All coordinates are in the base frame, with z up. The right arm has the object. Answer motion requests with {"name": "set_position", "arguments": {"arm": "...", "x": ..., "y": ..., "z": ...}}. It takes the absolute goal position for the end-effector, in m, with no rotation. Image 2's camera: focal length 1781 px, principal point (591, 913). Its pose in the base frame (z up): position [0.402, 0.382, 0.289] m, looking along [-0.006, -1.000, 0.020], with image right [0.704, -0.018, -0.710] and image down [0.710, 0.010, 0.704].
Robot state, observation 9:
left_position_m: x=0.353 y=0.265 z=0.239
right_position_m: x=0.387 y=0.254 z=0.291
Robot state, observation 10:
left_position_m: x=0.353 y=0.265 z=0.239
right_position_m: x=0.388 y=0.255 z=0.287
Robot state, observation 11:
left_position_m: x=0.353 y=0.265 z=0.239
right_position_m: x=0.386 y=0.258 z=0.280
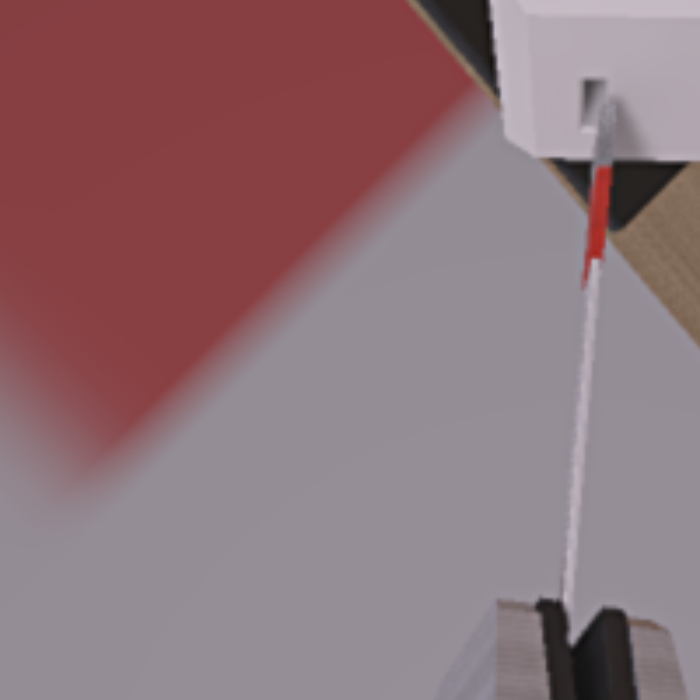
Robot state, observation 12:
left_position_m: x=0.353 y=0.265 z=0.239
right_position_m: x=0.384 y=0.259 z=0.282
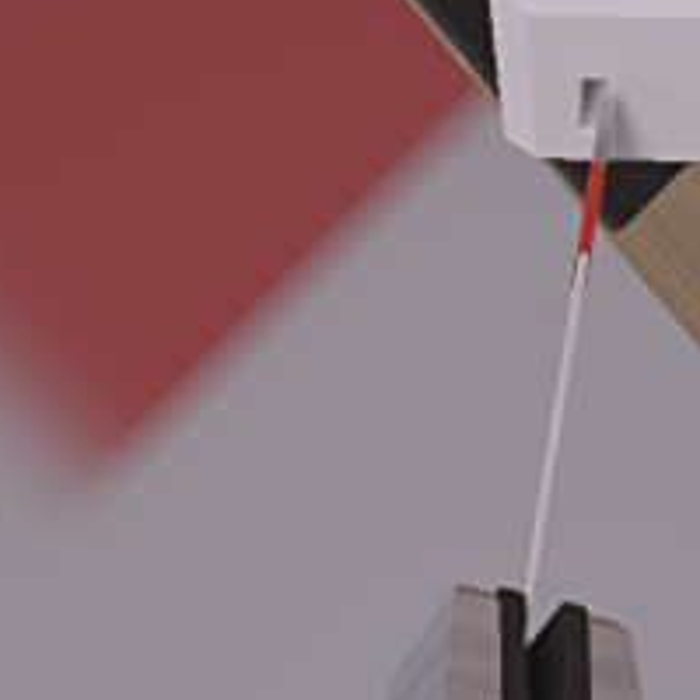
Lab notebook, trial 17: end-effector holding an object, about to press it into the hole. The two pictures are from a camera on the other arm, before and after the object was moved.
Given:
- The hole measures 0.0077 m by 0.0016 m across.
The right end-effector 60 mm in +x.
{"name": "set_position", "arguments": {"arm": "right", "x": 0.444, "y": 0.259, "z": 0.282}}

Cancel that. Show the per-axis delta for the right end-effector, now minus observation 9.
x=-0.003 y=0.005 z=-0.009
